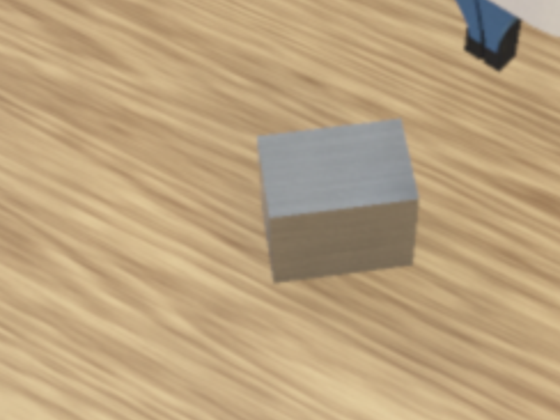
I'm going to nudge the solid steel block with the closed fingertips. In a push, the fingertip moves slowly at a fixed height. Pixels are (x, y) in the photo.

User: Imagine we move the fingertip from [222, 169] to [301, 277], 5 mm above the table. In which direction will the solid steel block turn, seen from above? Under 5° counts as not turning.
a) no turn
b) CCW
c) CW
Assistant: b
